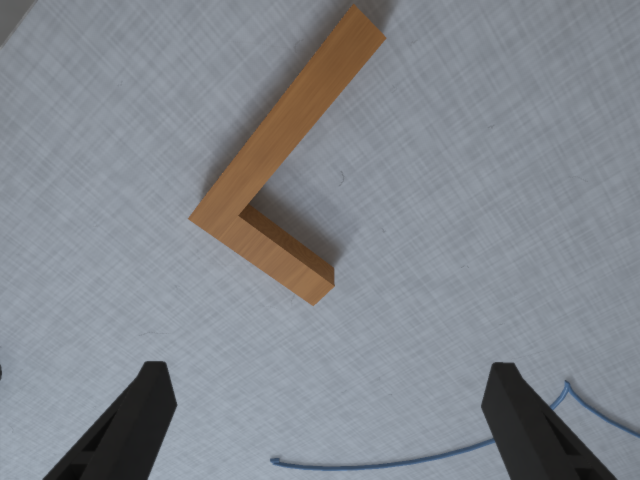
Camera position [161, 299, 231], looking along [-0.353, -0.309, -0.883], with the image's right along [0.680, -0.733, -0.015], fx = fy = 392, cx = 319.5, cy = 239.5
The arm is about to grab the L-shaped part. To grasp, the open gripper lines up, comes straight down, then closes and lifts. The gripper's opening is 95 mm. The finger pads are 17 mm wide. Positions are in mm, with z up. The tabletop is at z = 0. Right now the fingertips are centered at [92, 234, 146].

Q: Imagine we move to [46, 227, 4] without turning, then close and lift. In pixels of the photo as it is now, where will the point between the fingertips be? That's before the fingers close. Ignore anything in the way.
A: [287, 256]

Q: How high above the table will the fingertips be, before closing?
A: 4 mm

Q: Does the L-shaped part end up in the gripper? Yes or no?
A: Yes

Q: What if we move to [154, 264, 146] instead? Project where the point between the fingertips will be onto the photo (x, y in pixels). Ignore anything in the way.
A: [419, 179]

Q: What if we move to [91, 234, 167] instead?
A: [323, 454]

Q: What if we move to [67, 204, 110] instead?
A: [337, 383]

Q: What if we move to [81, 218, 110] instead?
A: [338, 349]

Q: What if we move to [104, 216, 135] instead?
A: [390, 366]

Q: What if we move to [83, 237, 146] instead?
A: [300, 395]

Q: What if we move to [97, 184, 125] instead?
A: [431, 399]
